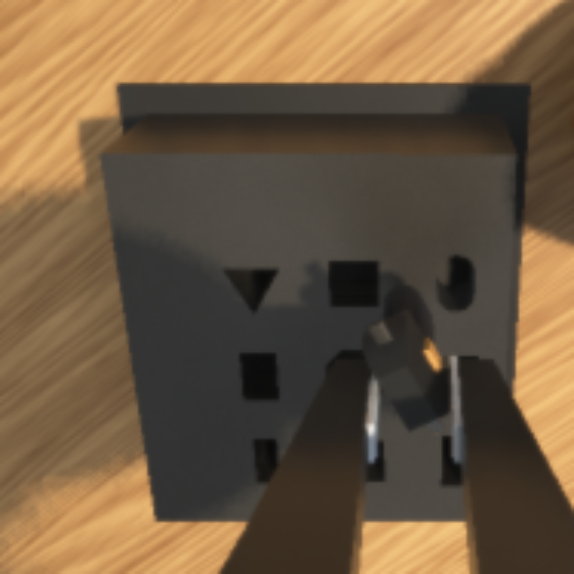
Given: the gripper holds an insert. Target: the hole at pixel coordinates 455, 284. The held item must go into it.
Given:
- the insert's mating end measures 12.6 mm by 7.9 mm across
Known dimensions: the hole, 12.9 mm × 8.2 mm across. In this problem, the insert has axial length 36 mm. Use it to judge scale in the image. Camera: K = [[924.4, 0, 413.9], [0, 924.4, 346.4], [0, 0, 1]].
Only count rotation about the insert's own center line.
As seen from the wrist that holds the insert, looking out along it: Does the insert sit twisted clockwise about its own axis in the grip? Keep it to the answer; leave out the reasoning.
No
